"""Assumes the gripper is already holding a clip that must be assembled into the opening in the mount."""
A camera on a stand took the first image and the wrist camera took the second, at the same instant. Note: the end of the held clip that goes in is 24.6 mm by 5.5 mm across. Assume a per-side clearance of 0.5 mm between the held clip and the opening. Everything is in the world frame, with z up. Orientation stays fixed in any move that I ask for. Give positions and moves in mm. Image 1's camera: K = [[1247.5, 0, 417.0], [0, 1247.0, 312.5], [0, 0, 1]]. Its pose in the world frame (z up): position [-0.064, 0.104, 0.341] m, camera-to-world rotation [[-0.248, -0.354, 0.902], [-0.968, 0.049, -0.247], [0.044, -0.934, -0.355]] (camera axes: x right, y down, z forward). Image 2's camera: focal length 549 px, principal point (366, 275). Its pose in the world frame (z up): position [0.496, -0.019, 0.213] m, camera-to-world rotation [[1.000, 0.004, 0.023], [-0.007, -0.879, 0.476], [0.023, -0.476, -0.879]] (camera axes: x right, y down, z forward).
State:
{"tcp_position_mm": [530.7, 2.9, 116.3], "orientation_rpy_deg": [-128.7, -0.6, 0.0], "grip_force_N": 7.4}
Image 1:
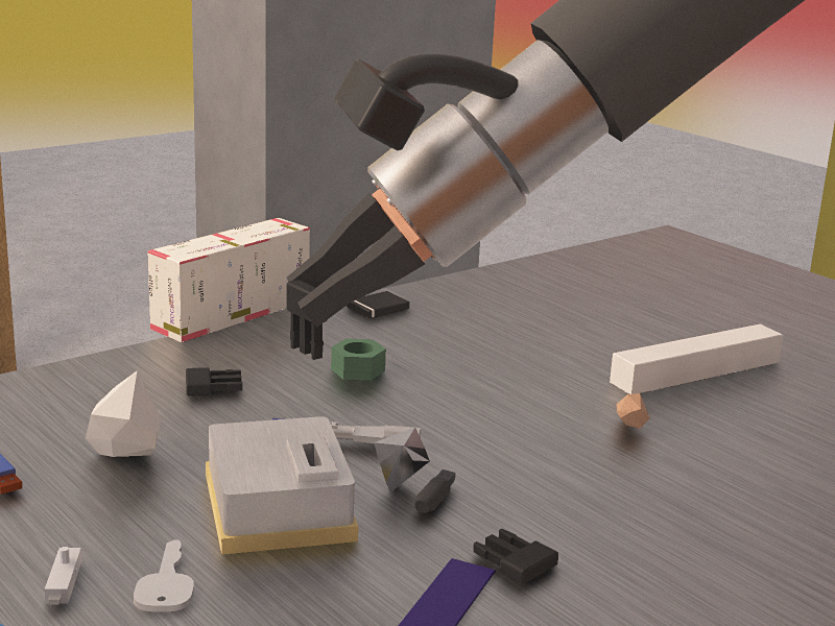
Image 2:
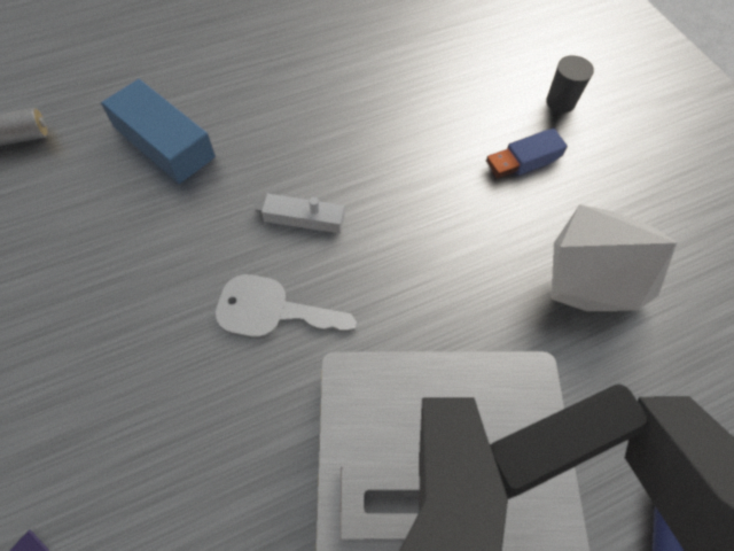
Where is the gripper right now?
[530.7, 2.9, 116.3]
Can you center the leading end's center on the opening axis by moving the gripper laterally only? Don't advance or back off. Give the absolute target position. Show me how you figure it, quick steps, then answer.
Now at [530.7, 2.9, 116.3]
Move by [-17.4, -0.6, 0.0]
x: 530.7 - 17.4 = 513.3
y: 2.9 - 0.6 = 2.3
z: 116.3 + 0.0 = 116.3
Answer: [513.3, 2.3, 116.3]
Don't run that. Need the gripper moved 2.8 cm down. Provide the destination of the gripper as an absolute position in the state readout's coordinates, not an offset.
[530.7, 2.9, 88.3]
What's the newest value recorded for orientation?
[-128.7, -0.6, 0.0]
